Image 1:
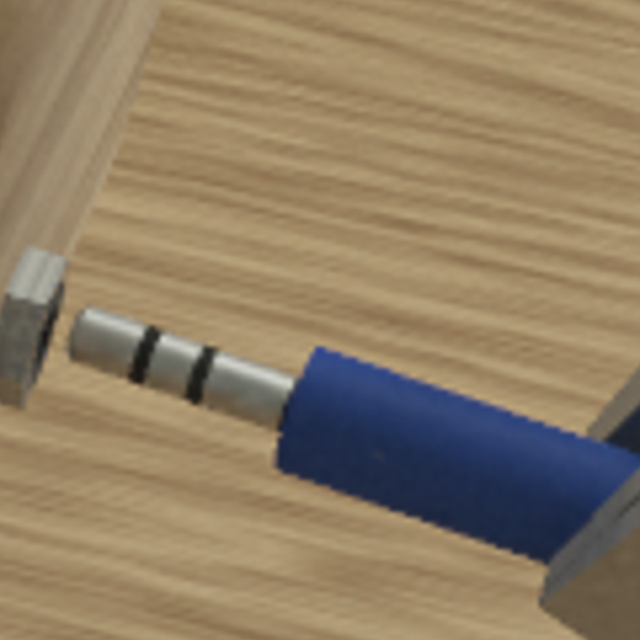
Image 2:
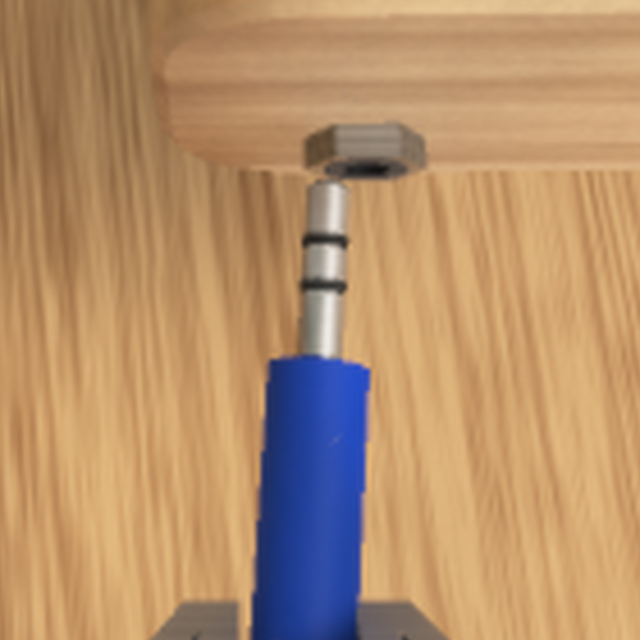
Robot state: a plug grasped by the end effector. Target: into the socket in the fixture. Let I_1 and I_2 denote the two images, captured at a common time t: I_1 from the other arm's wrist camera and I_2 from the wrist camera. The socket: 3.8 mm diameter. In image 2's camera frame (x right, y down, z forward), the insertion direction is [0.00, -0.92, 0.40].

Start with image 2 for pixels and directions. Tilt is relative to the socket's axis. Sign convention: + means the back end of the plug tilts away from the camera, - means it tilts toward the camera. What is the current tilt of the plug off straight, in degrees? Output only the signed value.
-2

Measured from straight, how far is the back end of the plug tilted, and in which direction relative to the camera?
2°, toward the camera

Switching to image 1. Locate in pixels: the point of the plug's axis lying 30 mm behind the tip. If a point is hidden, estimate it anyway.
(560, 499)

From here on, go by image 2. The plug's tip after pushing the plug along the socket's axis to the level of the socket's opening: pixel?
(328, 158)

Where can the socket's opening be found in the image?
(365, 169)

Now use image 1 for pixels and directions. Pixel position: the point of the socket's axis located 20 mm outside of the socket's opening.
(363, 433)

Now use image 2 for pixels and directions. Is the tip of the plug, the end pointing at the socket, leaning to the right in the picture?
Yes

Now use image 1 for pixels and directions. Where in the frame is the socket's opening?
(45, 335)

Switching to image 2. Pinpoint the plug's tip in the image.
(328, 183)

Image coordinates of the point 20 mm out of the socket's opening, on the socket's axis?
(375, 429)

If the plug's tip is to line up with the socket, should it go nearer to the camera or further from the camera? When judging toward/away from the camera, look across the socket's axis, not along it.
Further

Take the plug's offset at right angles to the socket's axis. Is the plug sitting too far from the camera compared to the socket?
No

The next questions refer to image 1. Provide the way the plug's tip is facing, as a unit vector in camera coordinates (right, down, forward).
[-0.91, -0.34, 0.24]

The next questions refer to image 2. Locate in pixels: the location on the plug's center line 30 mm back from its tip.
(306, 595)

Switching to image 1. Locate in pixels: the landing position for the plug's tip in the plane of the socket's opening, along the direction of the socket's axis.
(41, 320)

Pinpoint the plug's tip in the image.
(73, 330)

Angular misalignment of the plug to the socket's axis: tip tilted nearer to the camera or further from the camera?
Further
